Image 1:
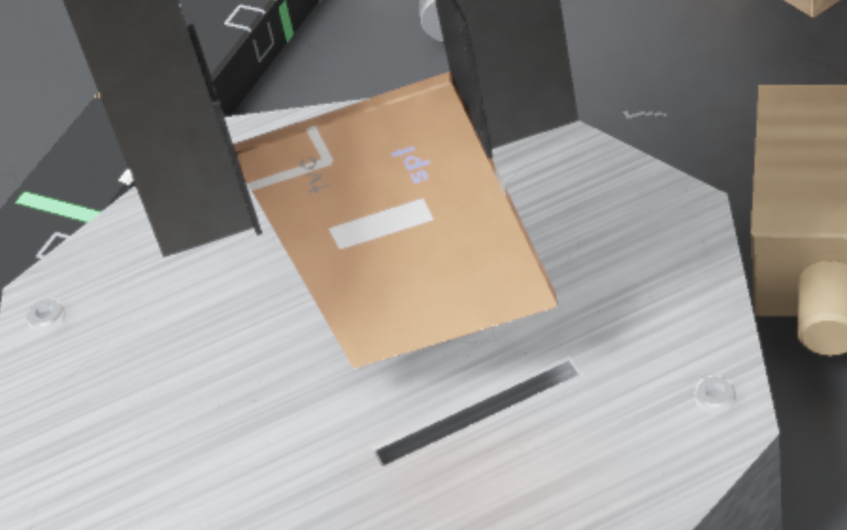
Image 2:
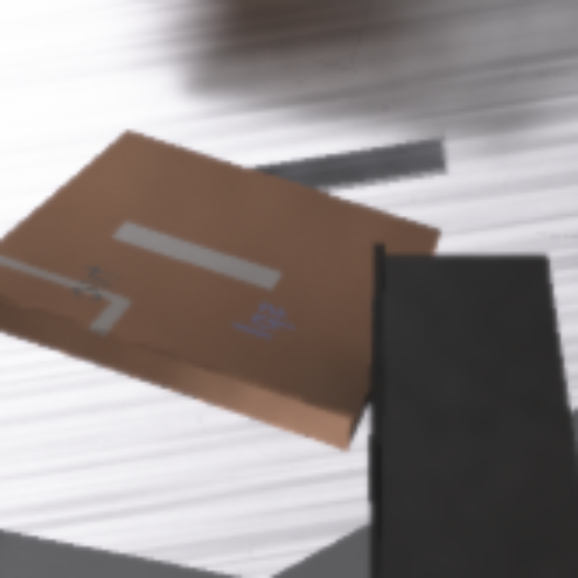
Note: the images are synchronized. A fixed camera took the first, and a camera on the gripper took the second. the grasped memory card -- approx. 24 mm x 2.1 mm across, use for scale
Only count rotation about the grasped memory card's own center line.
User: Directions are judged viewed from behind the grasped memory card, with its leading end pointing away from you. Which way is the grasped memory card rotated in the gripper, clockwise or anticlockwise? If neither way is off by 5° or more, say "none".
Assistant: clockwise
